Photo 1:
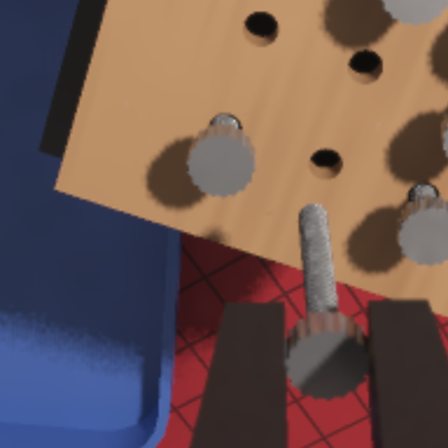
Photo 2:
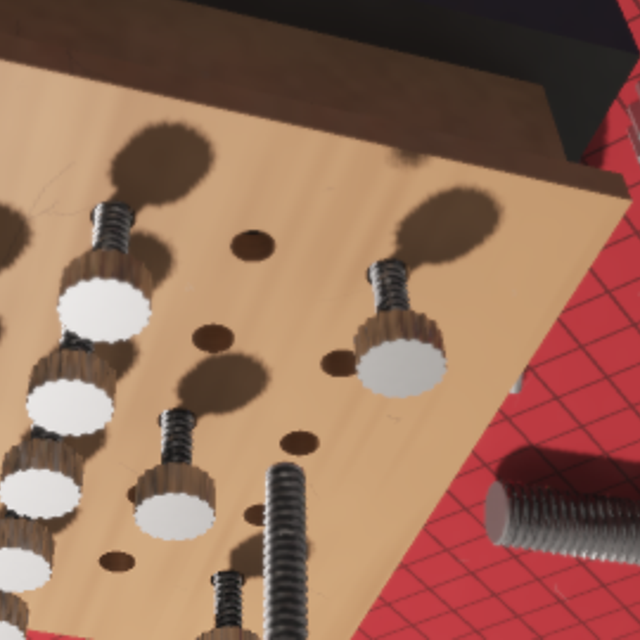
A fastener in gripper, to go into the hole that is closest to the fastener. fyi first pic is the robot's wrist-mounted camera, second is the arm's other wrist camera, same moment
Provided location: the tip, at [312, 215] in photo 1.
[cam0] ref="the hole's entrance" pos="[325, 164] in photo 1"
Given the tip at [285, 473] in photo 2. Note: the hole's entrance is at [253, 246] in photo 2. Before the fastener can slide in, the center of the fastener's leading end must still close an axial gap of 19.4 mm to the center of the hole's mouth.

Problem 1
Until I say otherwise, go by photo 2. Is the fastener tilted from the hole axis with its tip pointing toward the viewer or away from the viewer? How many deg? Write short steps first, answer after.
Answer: Tip at [285, 473]
10 mm back along its center line: [285, 603]
If it were straight, that would be at [291, 606]
The difference has a component of 3.4 px toward the viewer
At about 8.32 px/mm, that's 3.4 / 8.32 = 0.4 mm
Its back end leans asin(0.4 / 10) = 2° that way, so its tip points away from the viewer
Answer: away, 2°
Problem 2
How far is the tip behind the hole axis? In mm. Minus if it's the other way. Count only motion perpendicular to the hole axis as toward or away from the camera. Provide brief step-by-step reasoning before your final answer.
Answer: Photo 2: tip at [285, 473], hole at [253, 246]
Photo 1: tip at [312, 215], hole at [325, 164]
Let g be the gap along the axis, d the offset away from photo 2's camera, and s the offset to the right in photo 2
s ≈ 1.9 mm
In photo 2 it looks 16.2 mm out along the axis: 0.72 g + 0.69 d - 0.01 s = 16.2
In photo 1 it looks 5.0 mm out along the axis: 0.41 g - 0.91 d - 0.08 s = 5.0
Solving: g = 19.5 mm, d = 3.1 mm
Answer: 3.1
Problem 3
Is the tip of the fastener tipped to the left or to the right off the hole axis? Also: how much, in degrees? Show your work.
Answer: Tip at [285, 473]
10 mm back along its center line: [285, 603]
If it were straight, that would be at [291, 606]
The difference has a component of 5.8 px to the left
At about 15.07 px/mm, that's 5.8 / 15.07 = 0.4 mm
Its back end leans asin(0.4 / 10) = 2° that way, so its tip points to the right
Answer: right, 2°
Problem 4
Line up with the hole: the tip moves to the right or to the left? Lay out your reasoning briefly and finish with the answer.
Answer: Tip at [285, 473], hole at [253, 246]
Gap along the axis ≈ 19.4 mm
Pushed straight in, it lands at [276, 271]
Its miss has a component of 22.0 px to the right
Scale that way ≈ 11.79 px/mm
Offset = 22.0 / 11.79 = 1.9 mm
Answer: left
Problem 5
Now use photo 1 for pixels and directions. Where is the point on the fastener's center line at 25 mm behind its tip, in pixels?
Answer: [327, 360]
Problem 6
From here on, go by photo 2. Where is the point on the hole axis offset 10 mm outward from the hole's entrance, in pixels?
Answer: [255, 341]
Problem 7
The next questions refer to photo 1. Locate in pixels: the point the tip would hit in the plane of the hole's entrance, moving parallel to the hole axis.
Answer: [310, 138]
